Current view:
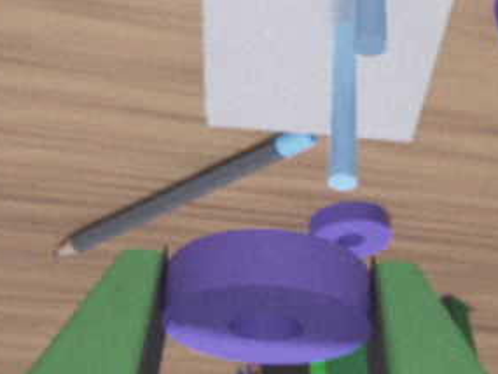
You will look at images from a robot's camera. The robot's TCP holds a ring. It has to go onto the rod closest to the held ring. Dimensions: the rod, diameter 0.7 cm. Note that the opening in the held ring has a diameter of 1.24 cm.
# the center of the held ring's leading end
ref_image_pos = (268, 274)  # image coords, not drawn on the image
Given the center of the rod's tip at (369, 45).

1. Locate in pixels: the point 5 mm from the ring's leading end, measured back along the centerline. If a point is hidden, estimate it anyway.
(267, 302)
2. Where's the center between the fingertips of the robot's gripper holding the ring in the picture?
(267, 287)
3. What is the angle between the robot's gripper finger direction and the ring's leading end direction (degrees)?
26
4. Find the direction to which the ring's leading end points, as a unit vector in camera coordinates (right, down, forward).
[0.05, -0.80, 0.60]
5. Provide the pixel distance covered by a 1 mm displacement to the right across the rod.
5.0
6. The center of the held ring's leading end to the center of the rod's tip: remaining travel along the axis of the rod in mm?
50.5 mm
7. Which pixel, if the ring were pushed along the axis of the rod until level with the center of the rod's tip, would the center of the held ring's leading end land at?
(285, 44)
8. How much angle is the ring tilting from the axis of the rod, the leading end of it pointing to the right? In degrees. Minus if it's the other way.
-1
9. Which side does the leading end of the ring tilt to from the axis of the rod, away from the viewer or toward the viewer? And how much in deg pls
2° toward
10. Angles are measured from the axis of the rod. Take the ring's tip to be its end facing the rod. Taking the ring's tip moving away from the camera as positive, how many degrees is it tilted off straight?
-2°
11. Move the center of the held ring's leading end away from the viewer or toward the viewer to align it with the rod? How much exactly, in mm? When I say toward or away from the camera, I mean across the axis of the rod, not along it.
0.5 mm toward
